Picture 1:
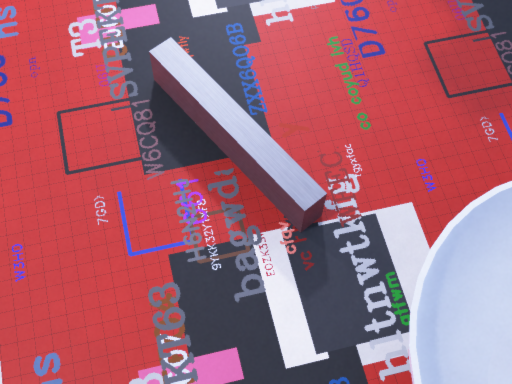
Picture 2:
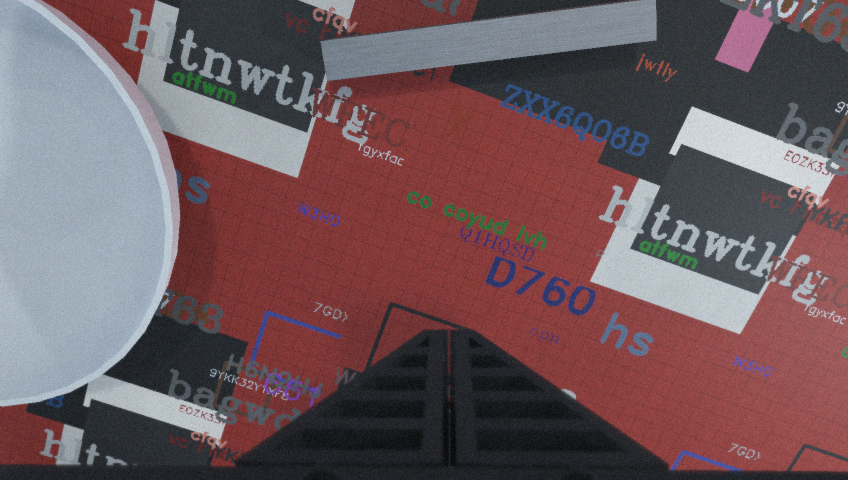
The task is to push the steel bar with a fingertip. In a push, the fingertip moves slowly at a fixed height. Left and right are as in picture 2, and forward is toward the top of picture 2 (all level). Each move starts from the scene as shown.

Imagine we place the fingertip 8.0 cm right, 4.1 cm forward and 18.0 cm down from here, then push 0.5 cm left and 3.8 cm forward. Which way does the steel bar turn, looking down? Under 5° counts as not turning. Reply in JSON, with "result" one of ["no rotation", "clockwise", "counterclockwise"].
{"result": "counterclockwise"}

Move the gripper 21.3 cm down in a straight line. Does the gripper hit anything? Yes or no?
Yes

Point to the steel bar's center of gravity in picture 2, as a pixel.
(485, 39)
